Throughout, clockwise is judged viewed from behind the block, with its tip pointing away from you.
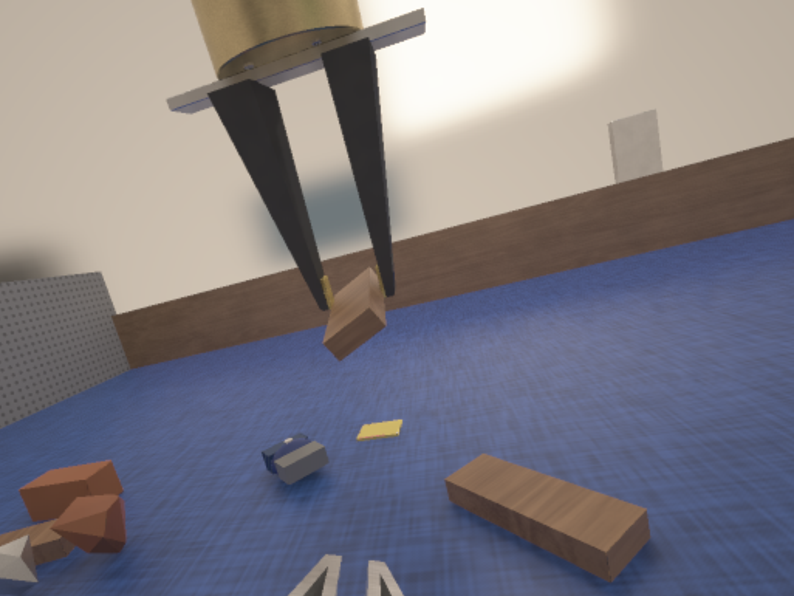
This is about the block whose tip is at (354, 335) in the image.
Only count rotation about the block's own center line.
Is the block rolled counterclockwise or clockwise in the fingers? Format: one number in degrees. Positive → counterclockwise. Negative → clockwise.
-25.1
